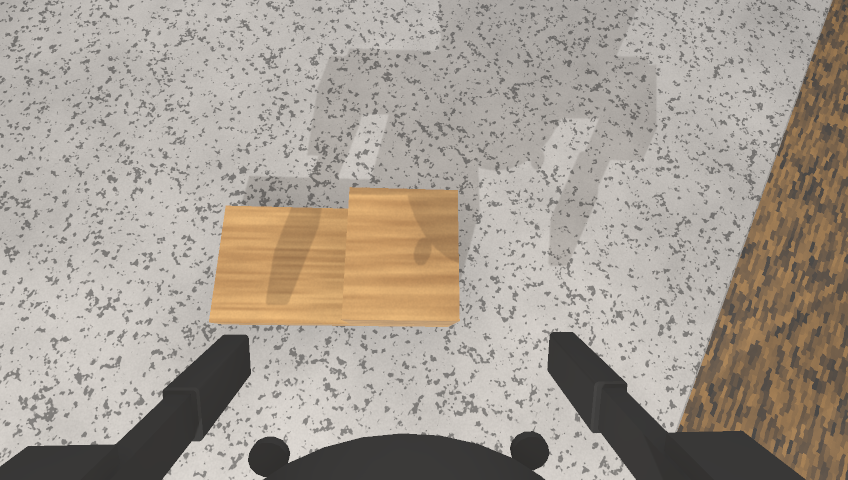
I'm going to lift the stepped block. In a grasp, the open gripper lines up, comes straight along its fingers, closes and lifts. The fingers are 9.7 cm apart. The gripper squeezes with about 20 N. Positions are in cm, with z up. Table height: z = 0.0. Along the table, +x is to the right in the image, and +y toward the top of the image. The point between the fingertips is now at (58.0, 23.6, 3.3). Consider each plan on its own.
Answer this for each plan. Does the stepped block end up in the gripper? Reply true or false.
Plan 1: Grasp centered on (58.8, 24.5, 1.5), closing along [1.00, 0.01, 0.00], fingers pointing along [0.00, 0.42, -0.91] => true
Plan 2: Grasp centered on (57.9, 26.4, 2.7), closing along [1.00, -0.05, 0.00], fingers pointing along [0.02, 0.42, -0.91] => true
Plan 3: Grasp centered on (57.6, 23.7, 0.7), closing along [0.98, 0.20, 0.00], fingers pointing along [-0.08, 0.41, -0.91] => false
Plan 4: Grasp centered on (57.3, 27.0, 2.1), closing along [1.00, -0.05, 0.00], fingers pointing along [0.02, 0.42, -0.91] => true
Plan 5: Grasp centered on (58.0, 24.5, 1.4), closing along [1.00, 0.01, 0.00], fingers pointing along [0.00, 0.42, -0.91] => true
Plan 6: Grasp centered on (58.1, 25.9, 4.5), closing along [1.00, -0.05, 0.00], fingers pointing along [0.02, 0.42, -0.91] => false
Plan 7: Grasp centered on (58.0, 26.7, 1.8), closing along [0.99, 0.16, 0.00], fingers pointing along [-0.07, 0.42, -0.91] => true
